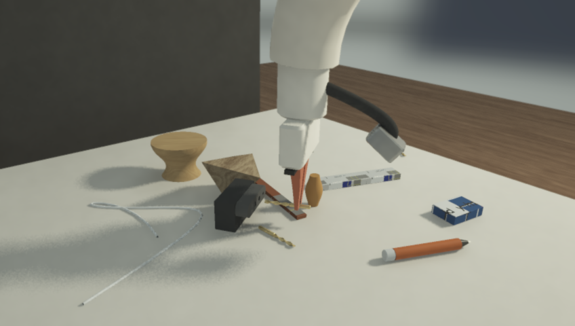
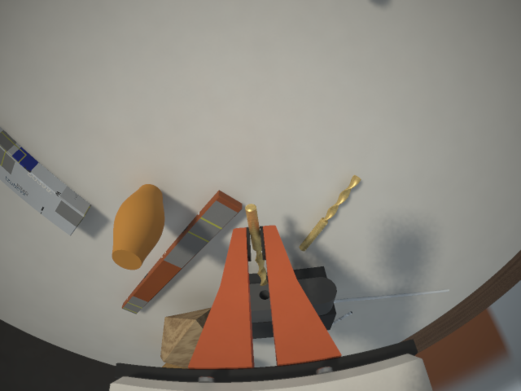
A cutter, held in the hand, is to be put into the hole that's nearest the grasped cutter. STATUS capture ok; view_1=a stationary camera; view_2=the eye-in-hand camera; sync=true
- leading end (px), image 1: x=264, y=201
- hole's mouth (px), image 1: x=259, y=198
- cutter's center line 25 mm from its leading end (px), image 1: x=283, y=203
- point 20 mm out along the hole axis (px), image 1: x=273, y=200
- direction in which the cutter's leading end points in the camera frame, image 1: [-0.98, -0.11, 0.19]
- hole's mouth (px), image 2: x=264, y=294
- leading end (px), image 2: x=263, y=284
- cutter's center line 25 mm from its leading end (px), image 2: x=259, y=258
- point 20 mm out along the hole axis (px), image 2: x=263, y=276
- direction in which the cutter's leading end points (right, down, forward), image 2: [0.10, 0.78, 0.62]
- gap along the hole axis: 7.6 mm
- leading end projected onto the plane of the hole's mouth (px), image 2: x=264, y=290
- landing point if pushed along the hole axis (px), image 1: x=259, y=200

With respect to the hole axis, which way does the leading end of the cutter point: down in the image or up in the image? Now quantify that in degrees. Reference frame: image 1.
1° down

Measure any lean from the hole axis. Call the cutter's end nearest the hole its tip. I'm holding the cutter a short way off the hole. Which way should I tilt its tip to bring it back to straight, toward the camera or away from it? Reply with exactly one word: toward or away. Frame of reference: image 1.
away

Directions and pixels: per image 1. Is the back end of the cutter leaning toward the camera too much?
No

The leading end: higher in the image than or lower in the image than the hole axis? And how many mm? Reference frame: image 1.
2.7 mm lower

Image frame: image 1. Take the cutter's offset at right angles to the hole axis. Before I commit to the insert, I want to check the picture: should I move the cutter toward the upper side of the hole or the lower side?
Move it toward the upper side in the picture.

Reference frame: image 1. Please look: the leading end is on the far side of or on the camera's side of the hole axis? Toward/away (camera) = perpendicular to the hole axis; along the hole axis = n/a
far side

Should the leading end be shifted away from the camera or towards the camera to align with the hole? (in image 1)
towards
